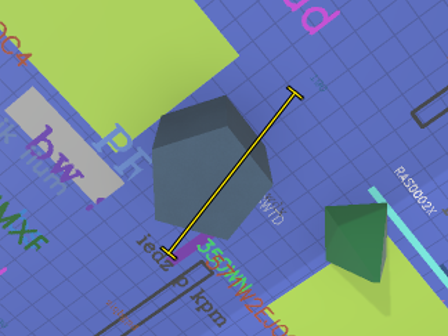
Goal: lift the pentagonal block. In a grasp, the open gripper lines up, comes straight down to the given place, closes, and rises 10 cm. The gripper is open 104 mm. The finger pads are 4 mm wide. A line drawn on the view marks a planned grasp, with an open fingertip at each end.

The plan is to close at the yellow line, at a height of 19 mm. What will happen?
It's held firmly, and lifts cleanly.
